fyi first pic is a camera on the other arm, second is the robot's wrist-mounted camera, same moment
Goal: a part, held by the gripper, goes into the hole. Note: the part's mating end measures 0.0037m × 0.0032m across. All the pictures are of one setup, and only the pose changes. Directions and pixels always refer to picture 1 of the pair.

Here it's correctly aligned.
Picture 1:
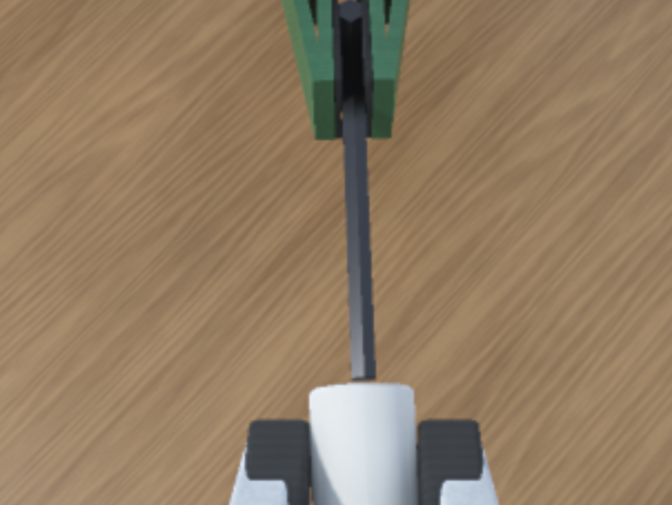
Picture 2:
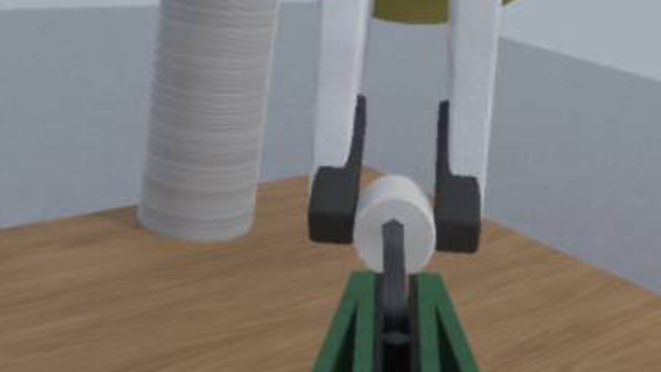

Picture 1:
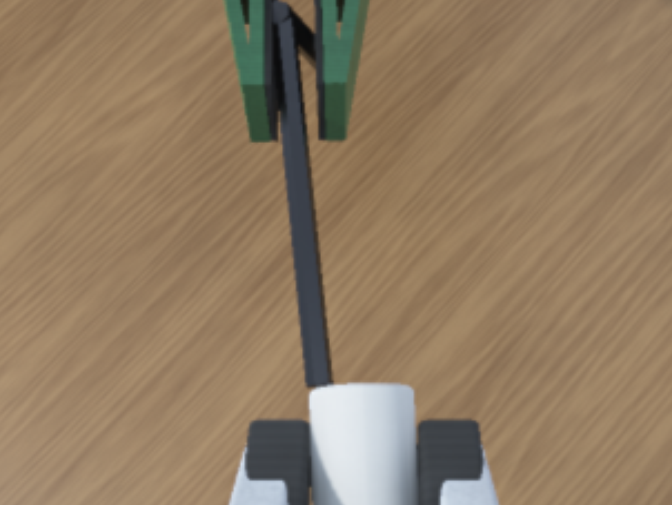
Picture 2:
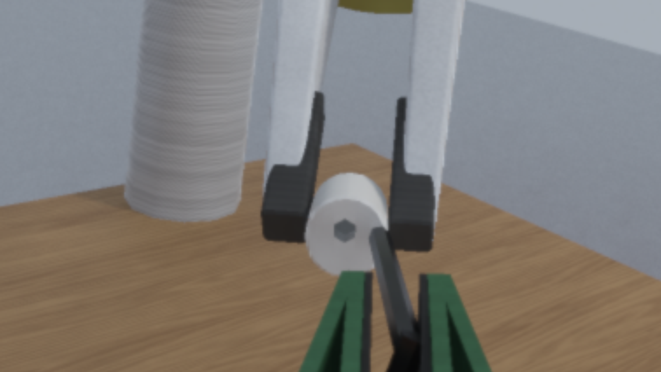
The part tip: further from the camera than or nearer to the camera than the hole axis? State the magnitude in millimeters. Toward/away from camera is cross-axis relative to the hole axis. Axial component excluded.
Further, 0.5 mm

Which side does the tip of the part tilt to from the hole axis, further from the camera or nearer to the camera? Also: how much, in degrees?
Further, 3°
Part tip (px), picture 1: (319, 387)
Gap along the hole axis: 0.4 mm

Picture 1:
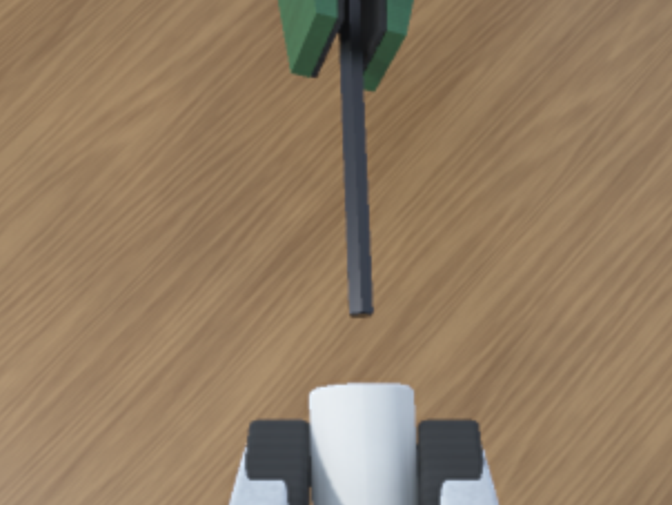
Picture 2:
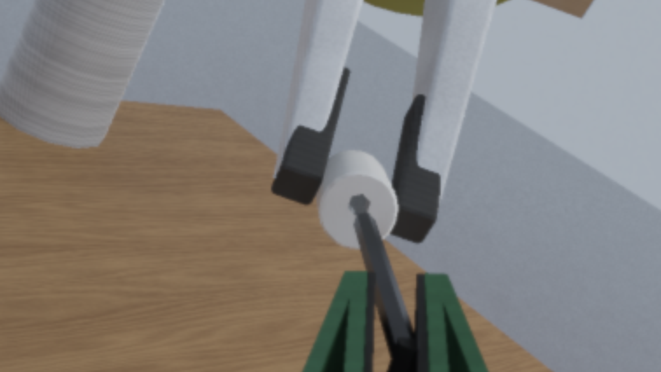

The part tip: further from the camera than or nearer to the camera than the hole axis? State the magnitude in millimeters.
0.0 mm

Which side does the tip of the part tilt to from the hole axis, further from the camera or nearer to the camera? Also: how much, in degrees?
0°
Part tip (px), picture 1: (361, 316)
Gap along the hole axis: 9.6 mm

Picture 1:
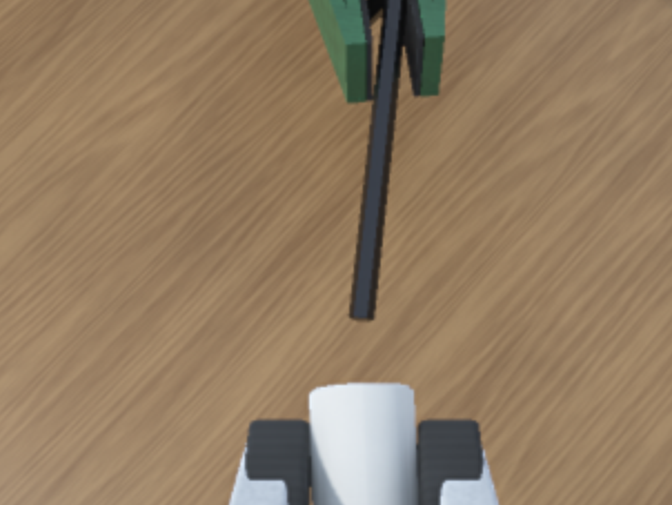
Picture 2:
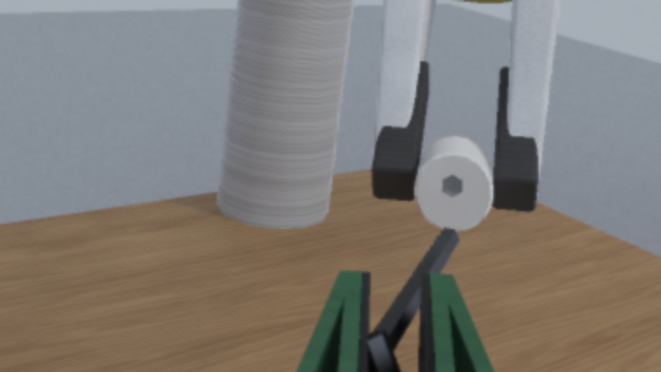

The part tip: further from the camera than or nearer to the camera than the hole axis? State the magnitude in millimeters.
Further, 6.3 mm

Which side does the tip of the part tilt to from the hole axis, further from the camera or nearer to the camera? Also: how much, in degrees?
0°
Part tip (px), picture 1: (361, 319)
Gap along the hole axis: 10.3 mm

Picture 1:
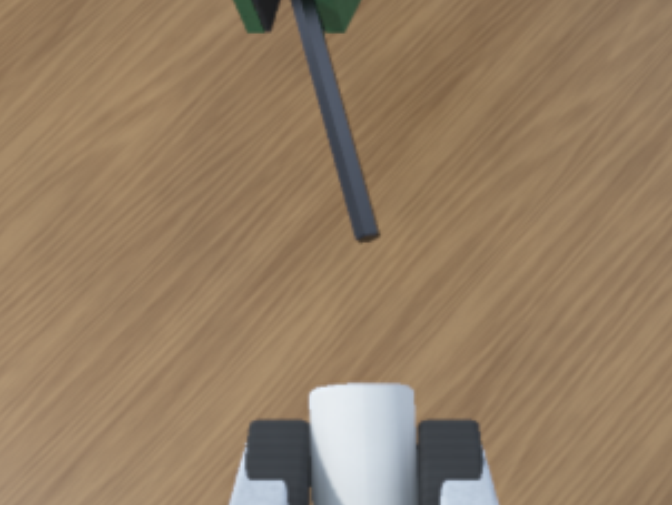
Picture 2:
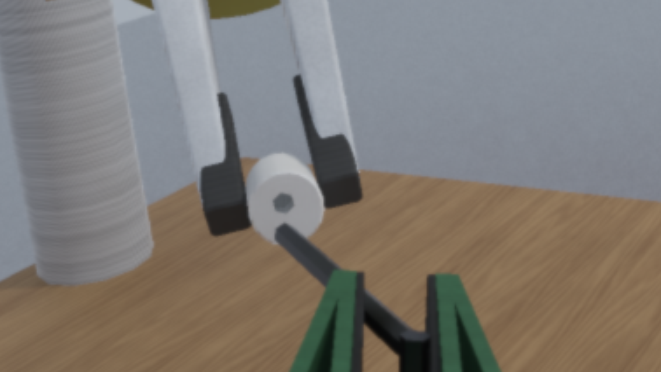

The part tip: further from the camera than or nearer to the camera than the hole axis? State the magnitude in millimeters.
Nearer, 0.4 mm

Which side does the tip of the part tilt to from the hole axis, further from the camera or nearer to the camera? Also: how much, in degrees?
Nearer, 3°
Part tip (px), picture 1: (368, 238)
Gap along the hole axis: 20.2 mm
